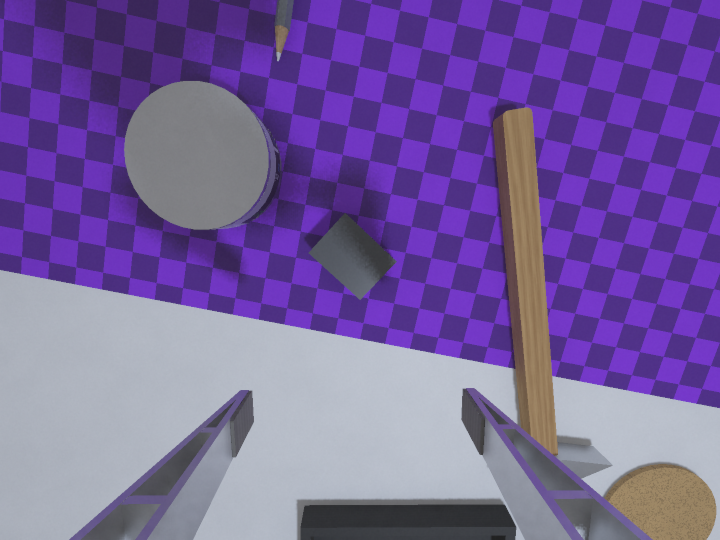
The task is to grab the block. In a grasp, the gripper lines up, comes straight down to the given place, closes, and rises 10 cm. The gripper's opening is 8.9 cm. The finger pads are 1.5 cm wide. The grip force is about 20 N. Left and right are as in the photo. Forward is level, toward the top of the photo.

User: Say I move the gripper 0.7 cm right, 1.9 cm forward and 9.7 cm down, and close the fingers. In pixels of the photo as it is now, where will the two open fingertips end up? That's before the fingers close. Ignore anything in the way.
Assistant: (303, 305) and (429, 304)

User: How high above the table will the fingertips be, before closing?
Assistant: 1.1 cm

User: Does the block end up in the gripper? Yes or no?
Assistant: No

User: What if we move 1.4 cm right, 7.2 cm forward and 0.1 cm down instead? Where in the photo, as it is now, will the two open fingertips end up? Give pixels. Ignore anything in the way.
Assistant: (280, 235) and (504, 234)

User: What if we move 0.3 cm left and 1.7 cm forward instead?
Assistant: (244, 367) and (456, 365)

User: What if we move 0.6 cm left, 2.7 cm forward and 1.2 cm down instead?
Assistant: (246, 335) and (443, 334)

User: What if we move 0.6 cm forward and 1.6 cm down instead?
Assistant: (263, 375) and (451, 374)

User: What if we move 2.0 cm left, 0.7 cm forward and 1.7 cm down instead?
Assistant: (220, 372) and (408, 371)

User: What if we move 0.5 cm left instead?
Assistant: (241, 405) and (450, 403)

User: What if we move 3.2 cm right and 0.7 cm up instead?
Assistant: (326, 414) and (543, 412)
